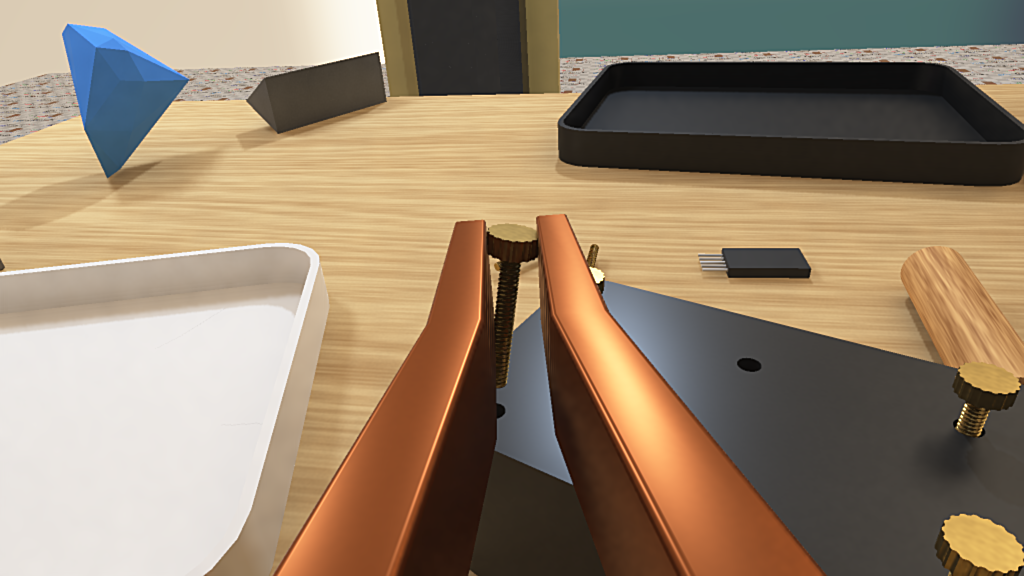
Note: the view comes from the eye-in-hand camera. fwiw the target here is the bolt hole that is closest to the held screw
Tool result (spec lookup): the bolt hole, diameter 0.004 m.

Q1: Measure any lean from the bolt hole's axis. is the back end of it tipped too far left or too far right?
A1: right

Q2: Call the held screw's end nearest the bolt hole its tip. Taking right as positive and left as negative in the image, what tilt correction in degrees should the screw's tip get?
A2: 10.0°

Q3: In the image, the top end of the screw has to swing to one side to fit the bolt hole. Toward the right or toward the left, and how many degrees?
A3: Toward the left, 10.0°

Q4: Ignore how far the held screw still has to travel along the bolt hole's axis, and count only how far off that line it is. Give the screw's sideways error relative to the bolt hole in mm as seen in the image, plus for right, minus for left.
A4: +1 mm

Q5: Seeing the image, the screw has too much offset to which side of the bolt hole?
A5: The right

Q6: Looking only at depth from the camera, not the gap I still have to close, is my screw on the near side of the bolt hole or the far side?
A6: It's on the near side.

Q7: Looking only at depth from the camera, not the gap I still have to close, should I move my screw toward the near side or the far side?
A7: Toward the far side.

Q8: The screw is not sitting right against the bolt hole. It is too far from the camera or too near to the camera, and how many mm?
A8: Too near to the camera, by 3 mm.

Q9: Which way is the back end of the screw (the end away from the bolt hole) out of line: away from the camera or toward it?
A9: Away from the camera
